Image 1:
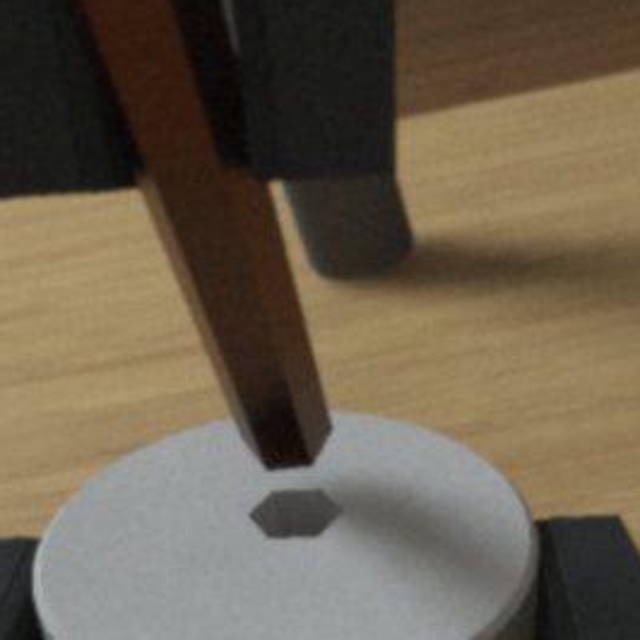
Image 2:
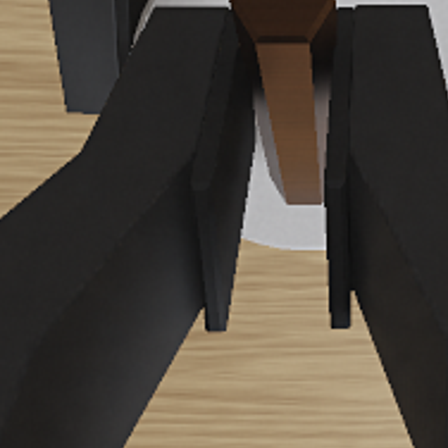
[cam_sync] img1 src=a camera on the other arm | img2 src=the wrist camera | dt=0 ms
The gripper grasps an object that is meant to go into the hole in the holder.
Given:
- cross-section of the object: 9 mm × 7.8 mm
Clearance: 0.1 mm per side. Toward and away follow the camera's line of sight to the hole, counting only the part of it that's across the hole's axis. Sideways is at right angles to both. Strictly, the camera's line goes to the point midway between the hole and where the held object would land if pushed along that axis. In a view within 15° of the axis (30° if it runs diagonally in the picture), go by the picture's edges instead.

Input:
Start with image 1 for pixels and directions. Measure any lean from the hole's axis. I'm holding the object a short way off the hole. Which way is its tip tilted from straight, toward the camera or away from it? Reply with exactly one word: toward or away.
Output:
away

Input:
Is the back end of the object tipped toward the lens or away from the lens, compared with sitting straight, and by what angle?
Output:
Toward the lens, 30.3°

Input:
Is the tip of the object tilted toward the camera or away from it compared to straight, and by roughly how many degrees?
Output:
Away from the camera, 30.3°

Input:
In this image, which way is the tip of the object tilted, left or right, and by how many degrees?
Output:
Right, 6.1 degrees

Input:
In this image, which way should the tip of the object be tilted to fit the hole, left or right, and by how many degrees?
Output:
Left, 6.1 degrees

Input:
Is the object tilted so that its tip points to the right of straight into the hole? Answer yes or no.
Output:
yes

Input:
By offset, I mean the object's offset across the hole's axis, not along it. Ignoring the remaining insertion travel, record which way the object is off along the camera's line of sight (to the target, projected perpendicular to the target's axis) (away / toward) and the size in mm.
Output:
Away, 7.9 mm

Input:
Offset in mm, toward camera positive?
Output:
-7.9 mm
